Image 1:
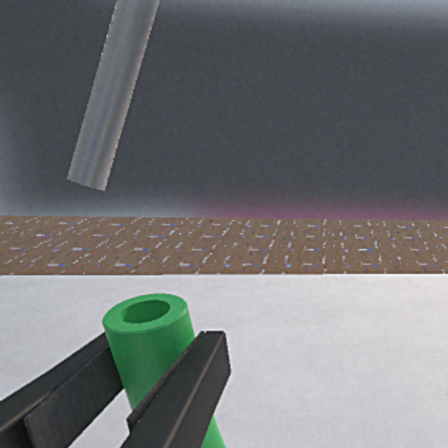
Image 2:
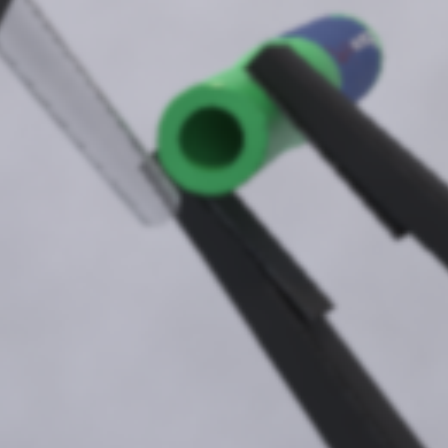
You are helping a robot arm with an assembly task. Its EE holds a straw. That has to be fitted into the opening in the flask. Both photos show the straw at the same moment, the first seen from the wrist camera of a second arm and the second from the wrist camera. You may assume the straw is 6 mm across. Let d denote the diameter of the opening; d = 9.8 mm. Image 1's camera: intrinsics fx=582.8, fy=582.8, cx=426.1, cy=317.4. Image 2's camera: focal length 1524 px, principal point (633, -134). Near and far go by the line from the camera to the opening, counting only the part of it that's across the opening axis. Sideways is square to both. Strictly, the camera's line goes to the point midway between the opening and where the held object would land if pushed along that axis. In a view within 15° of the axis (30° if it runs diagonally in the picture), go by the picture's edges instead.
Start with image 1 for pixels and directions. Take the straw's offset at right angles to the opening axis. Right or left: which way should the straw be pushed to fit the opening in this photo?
It should be pushed to the right.
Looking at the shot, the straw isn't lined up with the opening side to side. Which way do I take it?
Right
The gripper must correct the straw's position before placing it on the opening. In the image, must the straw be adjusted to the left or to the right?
To the right
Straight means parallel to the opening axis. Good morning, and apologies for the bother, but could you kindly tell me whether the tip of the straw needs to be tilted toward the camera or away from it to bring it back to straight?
Away
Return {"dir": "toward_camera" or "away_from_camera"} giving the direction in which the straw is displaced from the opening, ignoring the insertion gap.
{"dir": "toward_camera"}
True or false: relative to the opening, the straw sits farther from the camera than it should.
False
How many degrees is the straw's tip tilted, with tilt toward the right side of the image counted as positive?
-29°
